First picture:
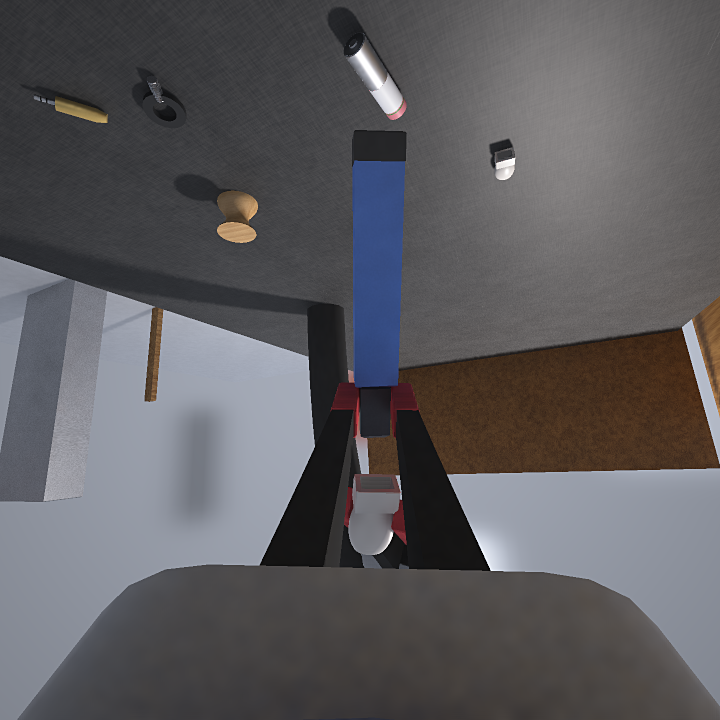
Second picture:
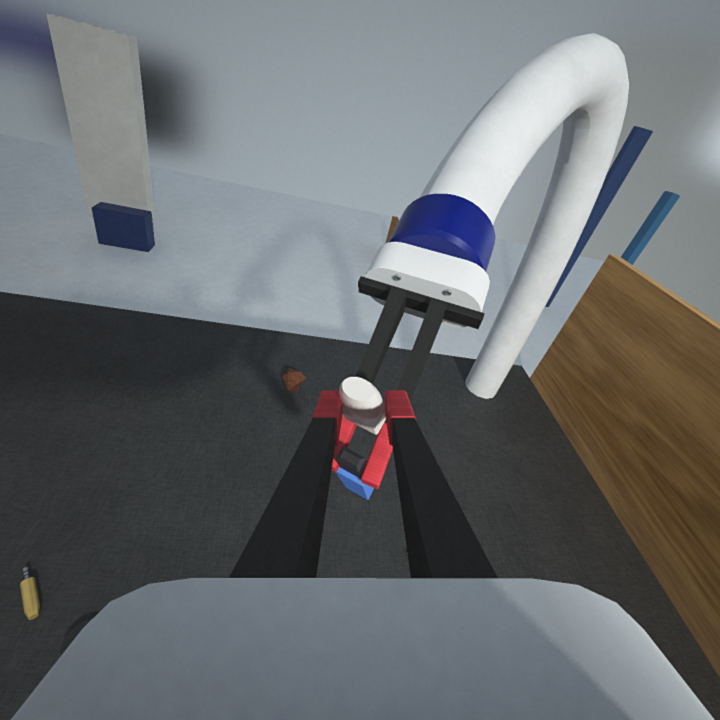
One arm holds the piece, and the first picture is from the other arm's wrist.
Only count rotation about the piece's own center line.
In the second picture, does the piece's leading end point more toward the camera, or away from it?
Away
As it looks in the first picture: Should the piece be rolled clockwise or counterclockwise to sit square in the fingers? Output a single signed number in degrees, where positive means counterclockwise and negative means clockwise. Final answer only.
-30
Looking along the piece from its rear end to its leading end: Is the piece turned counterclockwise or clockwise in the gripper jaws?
Clockwise
